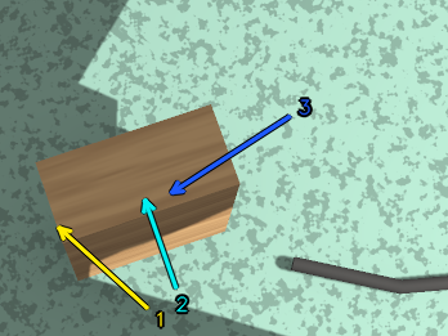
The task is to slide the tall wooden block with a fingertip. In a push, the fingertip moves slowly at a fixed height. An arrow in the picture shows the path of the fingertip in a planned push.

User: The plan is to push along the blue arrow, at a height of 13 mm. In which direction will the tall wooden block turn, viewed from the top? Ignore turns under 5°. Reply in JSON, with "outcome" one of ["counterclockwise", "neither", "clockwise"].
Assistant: {"outcome": "neither"}
